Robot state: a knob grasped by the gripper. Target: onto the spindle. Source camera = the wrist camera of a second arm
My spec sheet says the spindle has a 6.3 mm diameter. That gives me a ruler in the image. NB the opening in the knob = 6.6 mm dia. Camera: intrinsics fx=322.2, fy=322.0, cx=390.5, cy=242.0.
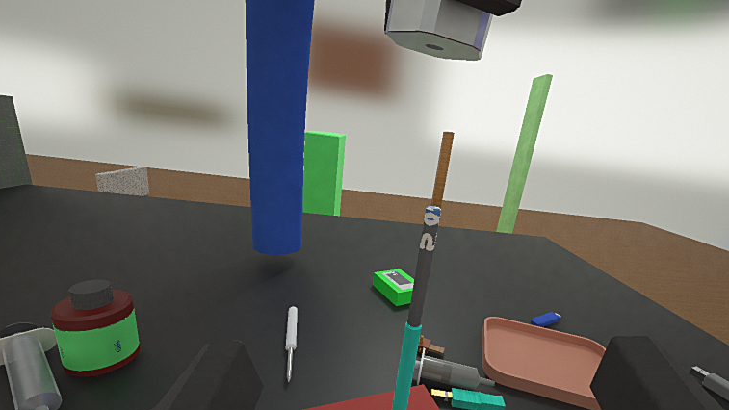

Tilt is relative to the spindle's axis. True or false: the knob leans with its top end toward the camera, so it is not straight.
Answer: True
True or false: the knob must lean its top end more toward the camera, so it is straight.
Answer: False
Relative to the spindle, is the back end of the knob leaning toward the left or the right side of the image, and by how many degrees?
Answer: Toward the right side, 5.2 degrees
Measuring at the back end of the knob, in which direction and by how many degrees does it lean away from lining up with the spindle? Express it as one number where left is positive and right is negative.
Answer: -5.2°
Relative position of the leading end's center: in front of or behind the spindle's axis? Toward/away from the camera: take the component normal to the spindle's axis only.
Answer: in front
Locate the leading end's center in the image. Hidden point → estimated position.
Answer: (434, 47)
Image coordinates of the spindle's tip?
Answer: (433, 207)
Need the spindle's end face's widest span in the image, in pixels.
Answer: 12
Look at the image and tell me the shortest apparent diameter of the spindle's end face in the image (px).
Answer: 2
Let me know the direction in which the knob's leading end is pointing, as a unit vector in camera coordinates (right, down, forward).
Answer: [-0.21, 0.91, 0.36]
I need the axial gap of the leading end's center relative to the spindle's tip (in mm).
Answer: 56.1
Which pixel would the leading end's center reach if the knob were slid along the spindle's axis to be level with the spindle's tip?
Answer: (410, 207)
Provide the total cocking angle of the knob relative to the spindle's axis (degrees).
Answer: 5.7
